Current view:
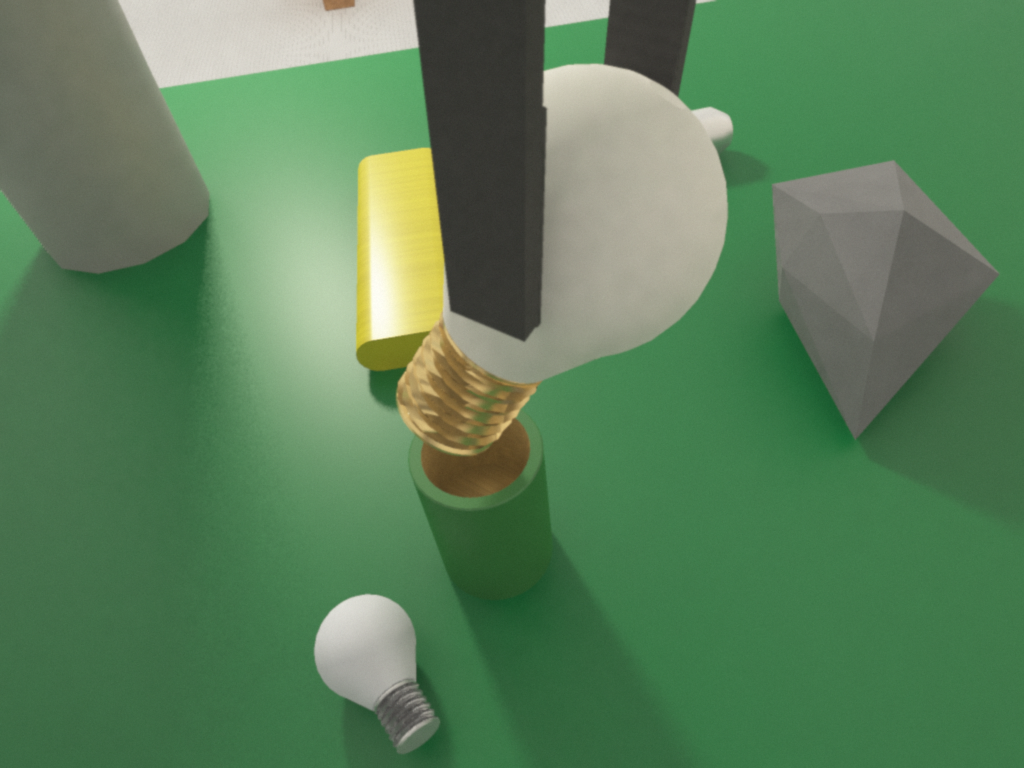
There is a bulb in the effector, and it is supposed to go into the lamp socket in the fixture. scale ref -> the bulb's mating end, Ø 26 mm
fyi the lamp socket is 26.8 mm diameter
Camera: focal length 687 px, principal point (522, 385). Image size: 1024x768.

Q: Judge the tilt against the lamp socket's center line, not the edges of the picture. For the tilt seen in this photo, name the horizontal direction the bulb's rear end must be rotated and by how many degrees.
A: Left, 35°

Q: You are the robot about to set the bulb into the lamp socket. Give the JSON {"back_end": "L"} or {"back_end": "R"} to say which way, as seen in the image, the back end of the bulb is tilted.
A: {"back_end": "R"}

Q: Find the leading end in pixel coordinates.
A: (446, 413)

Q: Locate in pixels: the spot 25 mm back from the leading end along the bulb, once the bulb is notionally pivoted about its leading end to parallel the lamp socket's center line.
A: (425, 336)

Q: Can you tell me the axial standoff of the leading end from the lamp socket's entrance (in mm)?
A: 14.6 mm

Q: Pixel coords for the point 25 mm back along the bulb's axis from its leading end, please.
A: (498, 338)

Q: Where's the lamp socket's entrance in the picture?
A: (475, 449)

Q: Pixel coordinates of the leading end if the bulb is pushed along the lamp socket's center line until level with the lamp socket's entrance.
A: (455, 449)

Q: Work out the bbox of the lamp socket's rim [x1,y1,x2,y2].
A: [420, 407, 529, 497]

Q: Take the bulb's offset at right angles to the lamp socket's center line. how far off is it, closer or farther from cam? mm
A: farther, 1.4 mm

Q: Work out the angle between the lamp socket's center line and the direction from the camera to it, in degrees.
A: 36°
